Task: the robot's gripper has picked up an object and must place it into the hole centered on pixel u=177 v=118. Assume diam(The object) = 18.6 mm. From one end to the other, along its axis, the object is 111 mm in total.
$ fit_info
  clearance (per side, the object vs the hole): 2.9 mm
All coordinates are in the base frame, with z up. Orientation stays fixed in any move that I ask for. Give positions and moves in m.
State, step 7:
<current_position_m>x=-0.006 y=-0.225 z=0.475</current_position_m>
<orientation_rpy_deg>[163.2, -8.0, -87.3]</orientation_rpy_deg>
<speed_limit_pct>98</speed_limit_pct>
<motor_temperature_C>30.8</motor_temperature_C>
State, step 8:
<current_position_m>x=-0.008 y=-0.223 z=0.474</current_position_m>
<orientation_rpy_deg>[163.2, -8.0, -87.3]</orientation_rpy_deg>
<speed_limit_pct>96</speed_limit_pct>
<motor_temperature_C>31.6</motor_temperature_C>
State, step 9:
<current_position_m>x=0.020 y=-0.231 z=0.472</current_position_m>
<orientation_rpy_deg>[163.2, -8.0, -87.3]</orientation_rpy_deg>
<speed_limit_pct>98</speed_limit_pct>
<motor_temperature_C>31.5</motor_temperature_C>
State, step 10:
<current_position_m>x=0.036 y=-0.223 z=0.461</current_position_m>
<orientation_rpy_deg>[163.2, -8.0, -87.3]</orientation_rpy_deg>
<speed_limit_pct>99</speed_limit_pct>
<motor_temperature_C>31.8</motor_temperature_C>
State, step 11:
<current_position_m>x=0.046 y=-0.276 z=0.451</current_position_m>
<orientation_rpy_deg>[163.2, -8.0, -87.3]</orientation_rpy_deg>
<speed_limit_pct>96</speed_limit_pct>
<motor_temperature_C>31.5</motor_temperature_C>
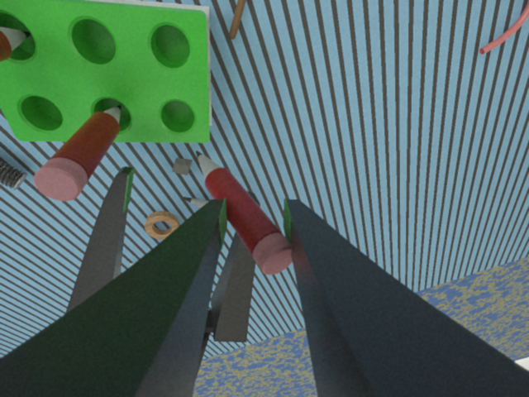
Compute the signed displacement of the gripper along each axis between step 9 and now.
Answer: x=0.026 y=-0.045 z=-0.021
